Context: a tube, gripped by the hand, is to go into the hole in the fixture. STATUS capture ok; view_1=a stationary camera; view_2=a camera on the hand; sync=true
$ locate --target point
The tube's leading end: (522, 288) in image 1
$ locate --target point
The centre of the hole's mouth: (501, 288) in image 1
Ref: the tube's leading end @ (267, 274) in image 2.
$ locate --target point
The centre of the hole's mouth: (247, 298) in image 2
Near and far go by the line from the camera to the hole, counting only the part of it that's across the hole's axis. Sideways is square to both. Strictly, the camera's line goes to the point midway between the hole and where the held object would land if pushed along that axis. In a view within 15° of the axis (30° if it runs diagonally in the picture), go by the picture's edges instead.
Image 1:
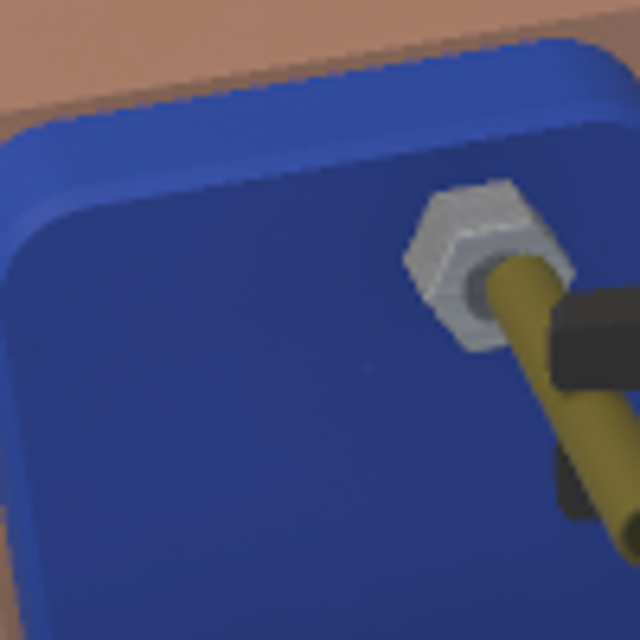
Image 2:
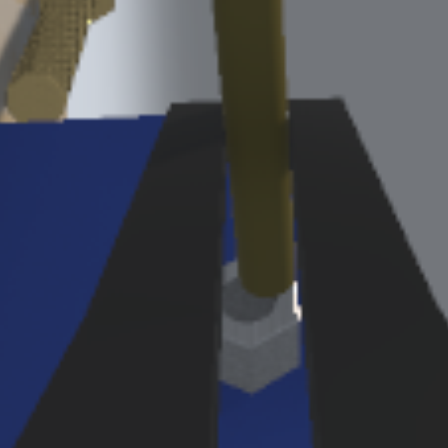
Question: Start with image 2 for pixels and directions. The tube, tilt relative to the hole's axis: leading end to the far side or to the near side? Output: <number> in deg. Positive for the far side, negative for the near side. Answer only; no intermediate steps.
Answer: 1

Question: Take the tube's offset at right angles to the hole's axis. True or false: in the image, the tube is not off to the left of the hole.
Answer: True

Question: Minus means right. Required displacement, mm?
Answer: 3 mm
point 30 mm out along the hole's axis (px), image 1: (569, 412)
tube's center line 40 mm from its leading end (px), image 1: (622, 470)
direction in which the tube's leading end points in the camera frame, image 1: [-0.33, -0.50, 0.80]
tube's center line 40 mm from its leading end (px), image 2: (251, 55)
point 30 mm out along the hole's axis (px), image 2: (242, 147)
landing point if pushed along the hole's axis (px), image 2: (267, 303)
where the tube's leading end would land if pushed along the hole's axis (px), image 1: (508, 262)
